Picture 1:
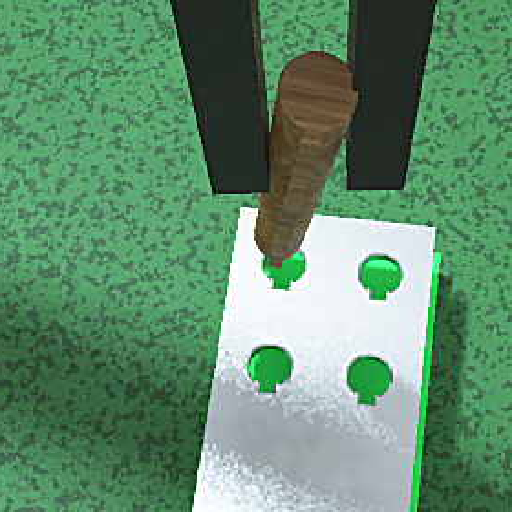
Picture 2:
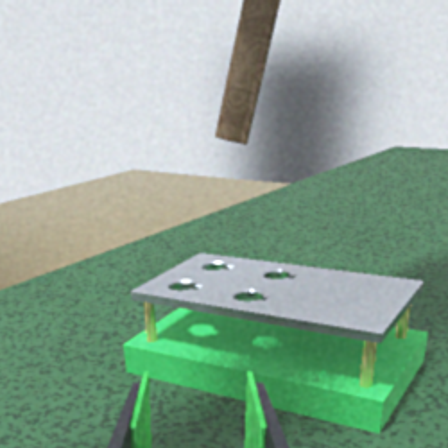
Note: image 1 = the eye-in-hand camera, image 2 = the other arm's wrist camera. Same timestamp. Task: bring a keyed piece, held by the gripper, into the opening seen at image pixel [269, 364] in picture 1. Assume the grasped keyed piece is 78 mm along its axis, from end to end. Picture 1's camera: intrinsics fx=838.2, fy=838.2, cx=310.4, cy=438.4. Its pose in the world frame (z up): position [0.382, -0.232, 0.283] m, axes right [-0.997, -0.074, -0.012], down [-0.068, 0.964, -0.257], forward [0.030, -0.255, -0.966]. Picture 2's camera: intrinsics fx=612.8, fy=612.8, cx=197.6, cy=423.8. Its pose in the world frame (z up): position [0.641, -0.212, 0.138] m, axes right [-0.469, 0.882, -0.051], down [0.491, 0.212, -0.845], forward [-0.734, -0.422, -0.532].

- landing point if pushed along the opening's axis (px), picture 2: (232, 289)
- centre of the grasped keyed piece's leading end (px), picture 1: (278, 235)
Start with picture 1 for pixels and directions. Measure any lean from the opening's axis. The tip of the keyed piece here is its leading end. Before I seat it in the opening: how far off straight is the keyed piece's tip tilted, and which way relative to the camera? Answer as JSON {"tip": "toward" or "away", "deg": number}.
{"tip": "away", "deg": 14.2}
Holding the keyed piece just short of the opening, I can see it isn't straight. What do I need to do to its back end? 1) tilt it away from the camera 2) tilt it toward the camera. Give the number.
1
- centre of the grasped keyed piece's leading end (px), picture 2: (228, 139)
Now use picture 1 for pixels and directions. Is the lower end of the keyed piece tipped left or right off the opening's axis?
left
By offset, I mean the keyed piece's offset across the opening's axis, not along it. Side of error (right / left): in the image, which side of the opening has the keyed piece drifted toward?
Right
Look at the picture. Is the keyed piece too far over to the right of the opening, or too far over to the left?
right
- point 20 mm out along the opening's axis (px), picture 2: (248, 250)
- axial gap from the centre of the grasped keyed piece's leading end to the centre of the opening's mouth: 0.0622 m
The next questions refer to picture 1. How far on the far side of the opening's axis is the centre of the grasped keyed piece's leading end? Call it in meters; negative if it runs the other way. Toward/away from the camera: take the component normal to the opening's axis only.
0.0090
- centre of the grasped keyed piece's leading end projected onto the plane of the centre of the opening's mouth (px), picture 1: (288, 334)
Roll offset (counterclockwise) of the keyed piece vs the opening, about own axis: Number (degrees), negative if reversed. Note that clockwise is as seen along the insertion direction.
-0.4
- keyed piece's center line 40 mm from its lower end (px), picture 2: (254, 23)
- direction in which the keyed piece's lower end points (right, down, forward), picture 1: [-0.11, 0.03, 0.99]
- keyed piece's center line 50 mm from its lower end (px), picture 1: (299, 160)
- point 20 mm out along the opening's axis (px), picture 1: (265, 340)
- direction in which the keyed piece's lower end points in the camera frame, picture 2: [-0.21, 0.84, 0.50]
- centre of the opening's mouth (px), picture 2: (248, 295)
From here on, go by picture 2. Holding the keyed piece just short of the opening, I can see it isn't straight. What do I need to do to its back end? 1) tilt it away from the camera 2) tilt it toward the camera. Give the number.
2
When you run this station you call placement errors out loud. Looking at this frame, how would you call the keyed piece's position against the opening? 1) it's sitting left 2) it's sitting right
1
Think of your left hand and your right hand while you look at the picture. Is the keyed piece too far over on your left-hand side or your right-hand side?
It's too far over on the left-hand side.
